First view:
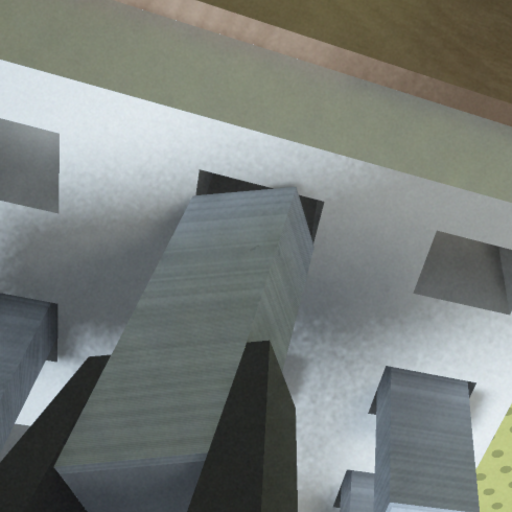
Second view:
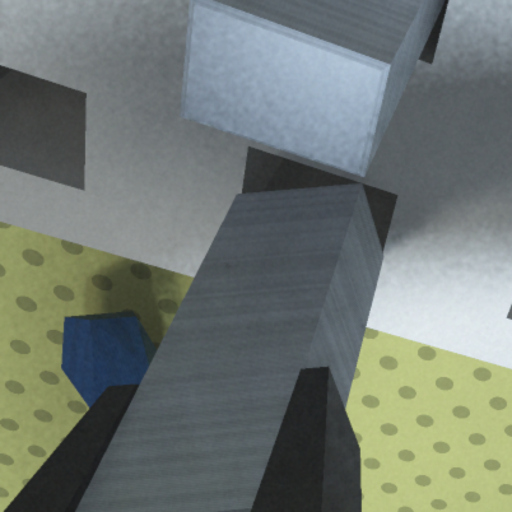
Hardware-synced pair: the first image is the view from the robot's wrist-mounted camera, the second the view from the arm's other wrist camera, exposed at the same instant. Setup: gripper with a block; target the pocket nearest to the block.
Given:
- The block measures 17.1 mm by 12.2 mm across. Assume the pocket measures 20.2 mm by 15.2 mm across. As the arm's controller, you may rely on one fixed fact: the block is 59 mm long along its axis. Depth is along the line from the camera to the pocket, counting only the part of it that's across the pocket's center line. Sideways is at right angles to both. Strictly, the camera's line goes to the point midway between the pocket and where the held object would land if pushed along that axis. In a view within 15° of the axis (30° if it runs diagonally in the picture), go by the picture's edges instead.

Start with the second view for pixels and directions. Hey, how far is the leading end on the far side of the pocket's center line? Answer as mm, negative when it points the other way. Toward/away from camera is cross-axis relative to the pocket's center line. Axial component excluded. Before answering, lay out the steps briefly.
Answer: The second view: leading end at [313, 223], pocket at [315, 216]
The first view: leading end at [256, 220], pocket at [256, 222]
Let g be the gap along the axis, d the offset away from the second view's camera, and s the offset to the right in the second view
s ≈ 0.2 mm
In the second view it looks 1.1 mm out along the axis: 0.58 g + 0.81 d = 1.1
In the first view it looks -0.3 mm out along the axis: 0.57 g - 0.81 d - 0.14 s = -0.3
Solving: g = 0.7 mm, d = 0.8 mm
Final answer: 0.8
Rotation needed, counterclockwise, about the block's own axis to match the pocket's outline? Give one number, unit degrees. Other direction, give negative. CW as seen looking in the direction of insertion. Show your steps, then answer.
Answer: Across its leading end, its midline runs from [257, 228] to [369, 219]
Matched to the pocket, that would run from [254, 207] to [370, 239]
So it's rolled about 25° counterclockwise
Final answer: -25
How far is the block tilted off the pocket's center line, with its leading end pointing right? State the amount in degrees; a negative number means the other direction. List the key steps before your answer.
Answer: Leading end at [313, 223]
50 mm back along its center line: [214, 492]
If it were straight, that would be at [181, 485]
The difference has a component of 32.3 px right
At about 10.7 px/mm, that's 32.3 / 10.7 = 3.0 mm
Its tail end leans asin(3.0 / 50) = 3° that way, so its leading end points left
Final answer: -3
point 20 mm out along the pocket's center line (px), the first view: [238, 294]
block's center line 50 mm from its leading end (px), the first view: [174, 440]
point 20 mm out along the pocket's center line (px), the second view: [273, 298]
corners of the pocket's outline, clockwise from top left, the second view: [248, 145], [398, 194], [376, 278], [235, 236]
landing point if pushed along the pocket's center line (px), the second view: [314, 221]
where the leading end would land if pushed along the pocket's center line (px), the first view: [256, 218]
